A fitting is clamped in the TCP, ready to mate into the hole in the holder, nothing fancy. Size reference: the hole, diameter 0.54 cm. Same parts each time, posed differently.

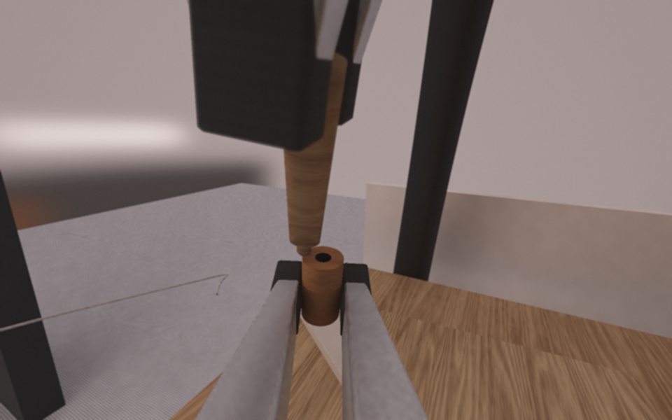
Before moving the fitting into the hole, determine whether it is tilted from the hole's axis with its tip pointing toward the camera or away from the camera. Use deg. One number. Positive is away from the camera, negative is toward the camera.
35
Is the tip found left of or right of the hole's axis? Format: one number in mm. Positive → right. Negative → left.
-6
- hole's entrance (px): (323, 257)
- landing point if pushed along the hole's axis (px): (304, 253)
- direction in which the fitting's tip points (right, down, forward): [-0.12, 0.50, 0.86]
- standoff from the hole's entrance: 2 mm

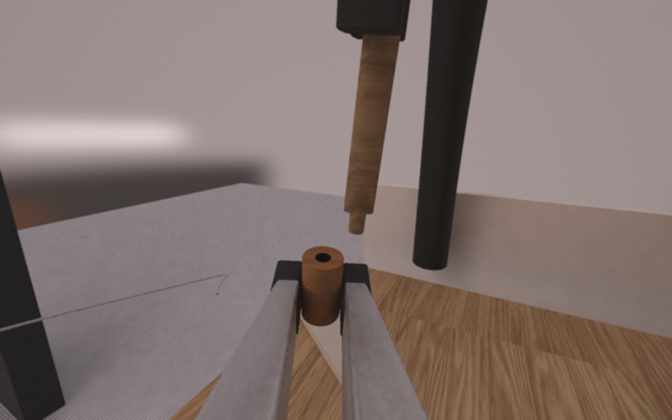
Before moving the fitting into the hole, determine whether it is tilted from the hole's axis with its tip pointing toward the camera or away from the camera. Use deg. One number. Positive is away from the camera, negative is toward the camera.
-2
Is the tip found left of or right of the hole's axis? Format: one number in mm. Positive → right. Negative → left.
10
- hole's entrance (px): (323, 257)
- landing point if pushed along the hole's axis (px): (353, 253)
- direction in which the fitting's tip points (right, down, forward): [-0.10, 0.92, 0.39]
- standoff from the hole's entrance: 8 mm

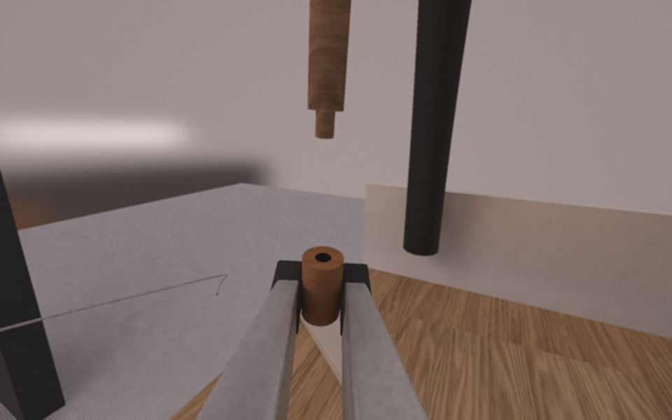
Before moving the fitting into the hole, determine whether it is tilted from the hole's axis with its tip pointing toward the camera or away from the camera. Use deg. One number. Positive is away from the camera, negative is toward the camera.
0
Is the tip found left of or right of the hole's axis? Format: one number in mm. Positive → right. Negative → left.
-1
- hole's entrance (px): (323, 257)
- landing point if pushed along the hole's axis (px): (319, 256)
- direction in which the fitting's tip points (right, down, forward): [-0.06, 0.90, 0.42]
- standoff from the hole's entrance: 39 mm

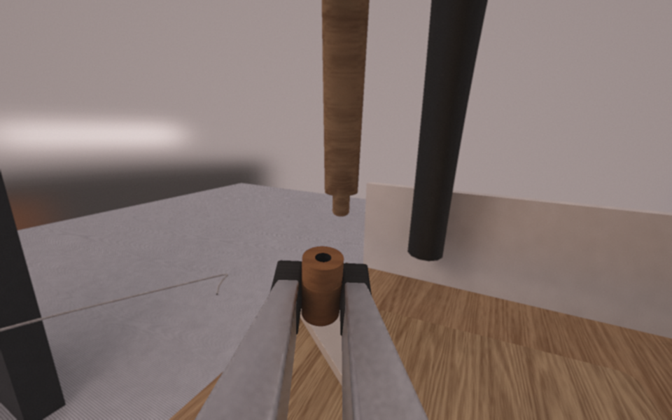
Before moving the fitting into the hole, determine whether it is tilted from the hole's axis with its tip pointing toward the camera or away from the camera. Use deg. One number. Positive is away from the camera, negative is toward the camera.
11
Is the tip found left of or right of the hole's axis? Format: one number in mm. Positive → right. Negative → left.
5
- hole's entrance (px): (323, 257)
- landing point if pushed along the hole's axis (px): (337, 260)
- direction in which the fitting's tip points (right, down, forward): [-0.01, 0.81, 0.59]
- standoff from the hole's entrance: 17 mm

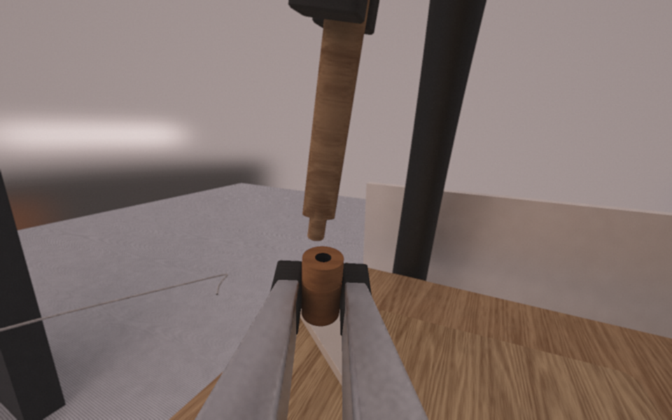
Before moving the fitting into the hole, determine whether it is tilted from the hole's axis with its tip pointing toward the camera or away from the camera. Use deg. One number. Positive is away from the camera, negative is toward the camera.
-1
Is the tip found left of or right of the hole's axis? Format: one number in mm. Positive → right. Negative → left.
-3
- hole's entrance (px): (323, 257)
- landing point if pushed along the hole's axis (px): (314, 264)
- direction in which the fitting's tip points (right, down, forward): [-0.15, 0.91, 0.40]
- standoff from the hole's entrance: 10 mm

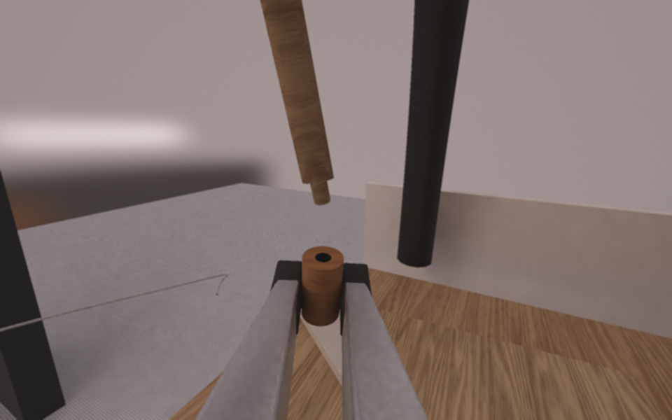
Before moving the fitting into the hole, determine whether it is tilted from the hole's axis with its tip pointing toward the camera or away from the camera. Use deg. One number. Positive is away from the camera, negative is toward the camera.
0
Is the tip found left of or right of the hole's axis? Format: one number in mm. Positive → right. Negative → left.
-1
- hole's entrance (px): (323, 257)
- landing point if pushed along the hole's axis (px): (320, 254)
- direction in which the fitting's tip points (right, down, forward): [0.16, 0.89, 0.43]
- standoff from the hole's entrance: 19 mm

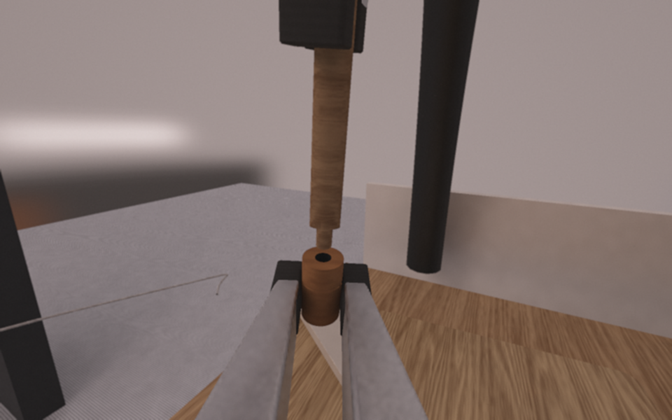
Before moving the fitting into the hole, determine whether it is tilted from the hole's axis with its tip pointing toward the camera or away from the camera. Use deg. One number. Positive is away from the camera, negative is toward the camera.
0
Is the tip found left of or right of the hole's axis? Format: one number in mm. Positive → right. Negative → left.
0
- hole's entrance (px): (323, 257)
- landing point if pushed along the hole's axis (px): (323, 257)
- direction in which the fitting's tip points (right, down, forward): [-0.06, 0.90, 0.42]
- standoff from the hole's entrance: 5 mm

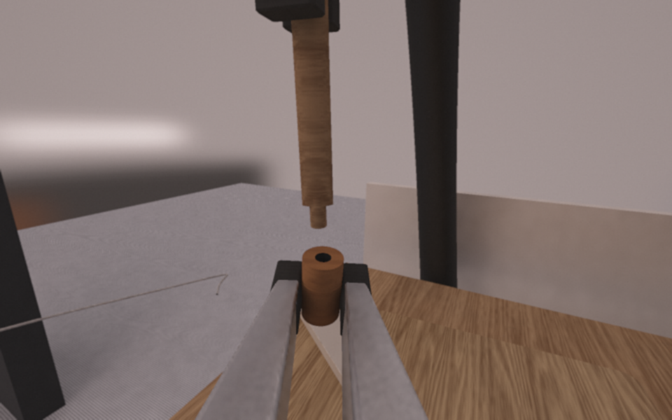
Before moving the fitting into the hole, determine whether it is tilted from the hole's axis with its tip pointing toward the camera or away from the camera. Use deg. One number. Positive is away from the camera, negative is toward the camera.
-8
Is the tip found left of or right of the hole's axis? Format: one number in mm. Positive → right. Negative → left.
-2
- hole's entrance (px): (323, 257)
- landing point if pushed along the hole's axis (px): (317, 256)
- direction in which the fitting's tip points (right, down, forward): [0.02, 0.95, 0.30]
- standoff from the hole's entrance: 11 mm
